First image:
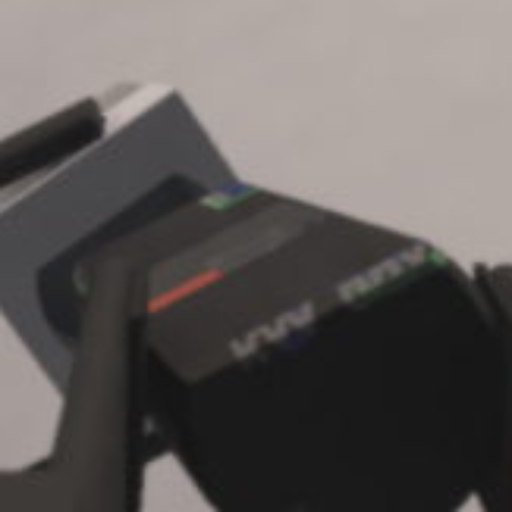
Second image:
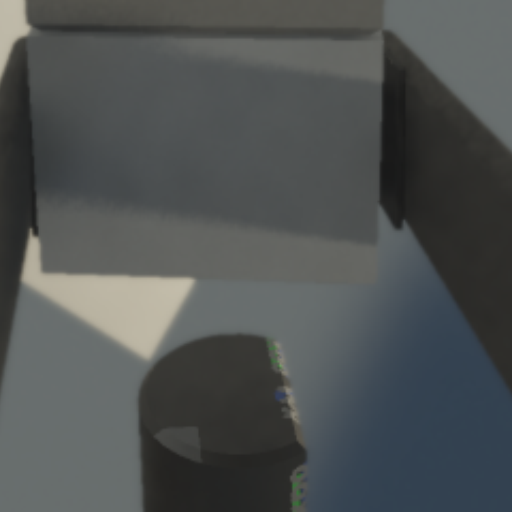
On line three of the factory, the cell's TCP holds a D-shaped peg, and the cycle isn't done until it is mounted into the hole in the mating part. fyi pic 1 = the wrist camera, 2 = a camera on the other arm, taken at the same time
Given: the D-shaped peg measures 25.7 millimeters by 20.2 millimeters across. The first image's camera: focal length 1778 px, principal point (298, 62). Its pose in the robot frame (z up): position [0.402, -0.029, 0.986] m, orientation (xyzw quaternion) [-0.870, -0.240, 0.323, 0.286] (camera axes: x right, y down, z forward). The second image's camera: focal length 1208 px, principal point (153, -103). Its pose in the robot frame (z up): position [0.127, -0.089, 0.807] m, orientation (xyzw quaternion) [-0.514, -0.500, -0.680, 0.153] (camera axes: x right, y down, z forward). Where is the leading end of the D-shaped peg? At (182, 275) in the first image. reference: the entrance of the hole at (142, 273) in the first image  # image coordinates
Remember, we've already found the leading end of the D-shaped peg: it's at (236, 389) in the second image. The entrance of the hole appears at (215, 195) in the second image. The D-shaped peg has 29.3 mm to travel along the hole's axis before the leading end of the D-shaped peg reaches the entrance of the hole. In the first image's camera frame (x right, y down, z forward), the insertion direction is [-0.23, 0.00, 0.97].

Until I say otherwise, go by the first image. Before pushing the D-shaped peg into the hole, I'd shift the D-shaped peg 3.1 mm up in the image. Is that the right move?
No. That move goes the wrong way. Twist the D-shaped peg 9° counterclockwise, as seen from its rear end. Shift the D-shaped peg 3.1 mm down in the image. Then slide it straight in.
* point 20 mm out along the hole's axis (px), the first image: (165, 291)
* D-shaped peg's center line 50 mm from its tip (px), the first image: (268, 337)
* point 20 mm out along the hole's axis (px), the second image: (217, 337)
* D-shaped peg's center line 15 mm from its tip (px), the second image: (238, 485)
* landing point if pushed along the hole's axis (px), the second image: (234, 186)
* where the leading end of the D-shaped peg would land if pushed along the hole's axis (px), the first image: (146, 250)
